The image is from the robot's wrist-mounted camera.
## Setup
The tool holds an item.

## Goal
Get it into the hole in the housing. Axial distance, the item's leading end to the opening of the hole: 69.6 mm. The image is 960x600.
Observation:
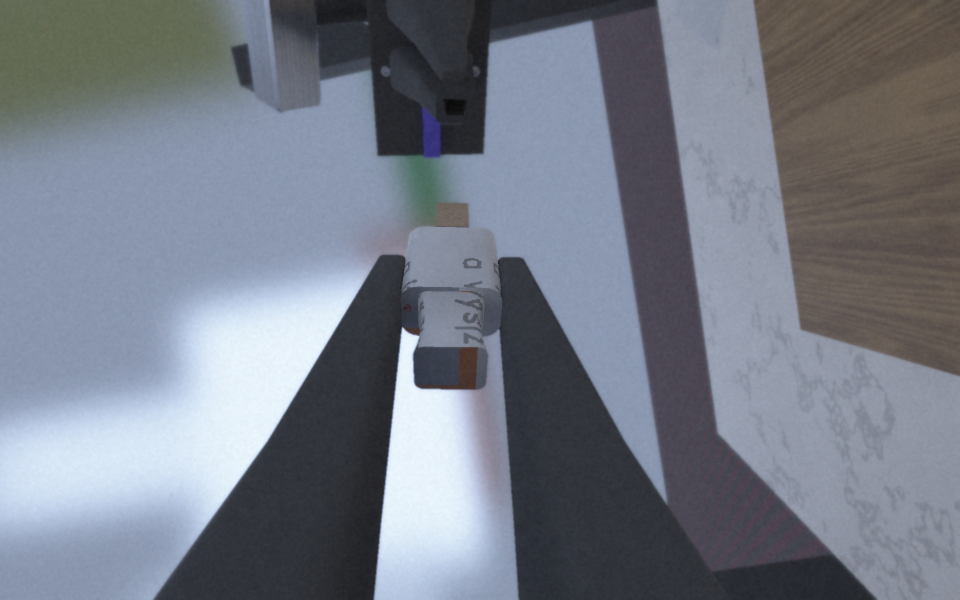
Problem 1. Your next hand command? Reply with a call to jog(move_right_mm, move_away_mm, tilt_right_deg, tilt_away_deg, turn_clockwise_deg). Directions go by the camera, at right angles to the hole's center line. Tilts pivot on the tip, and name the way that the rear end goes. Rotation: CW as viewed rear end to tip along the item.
jog(0.3, -0.2, 0, 0, 0)
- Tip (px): (452, 211)
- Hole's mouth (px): (455, 107)
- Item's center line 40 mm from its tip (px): (451, 326)
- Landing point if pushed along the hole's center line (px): (454, 108)
